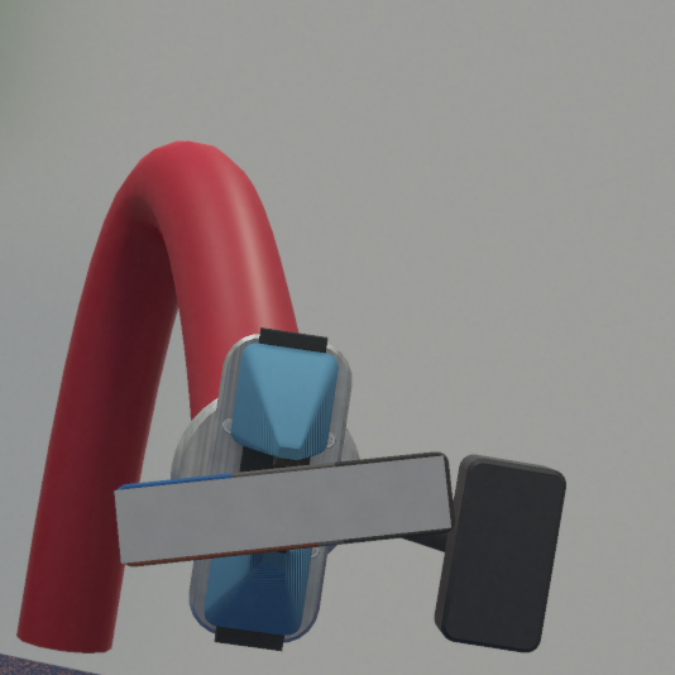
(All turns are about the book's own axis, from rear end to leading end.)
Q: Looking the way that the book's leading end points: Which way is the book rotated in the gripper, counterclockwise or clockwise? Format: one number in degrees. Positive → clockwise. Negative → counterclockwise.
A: 14
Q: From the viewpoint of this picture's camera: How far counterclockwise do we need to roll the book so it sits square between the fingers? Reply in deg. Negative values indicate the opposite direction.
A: -14
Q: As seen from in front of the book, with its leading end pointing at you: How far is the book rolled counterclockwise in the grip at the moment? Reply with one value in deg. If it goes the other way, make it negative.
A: 14
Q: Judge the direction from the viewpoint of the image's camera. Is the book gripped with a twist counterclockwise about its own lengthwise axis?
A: Yes
